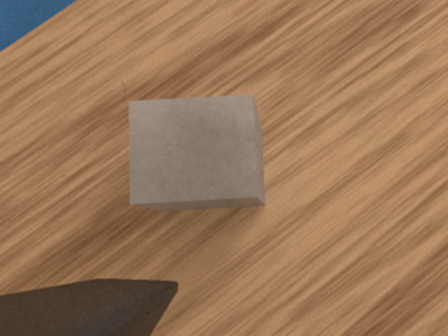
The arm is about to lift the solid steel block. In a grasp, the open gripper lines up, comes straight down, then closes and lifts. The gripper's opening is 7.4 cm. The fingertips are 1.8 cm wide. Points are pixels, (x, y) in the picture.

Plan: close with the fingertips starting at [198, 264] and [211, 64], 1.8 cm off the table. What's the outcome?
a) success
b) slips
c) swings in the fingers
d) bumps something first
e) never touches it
a
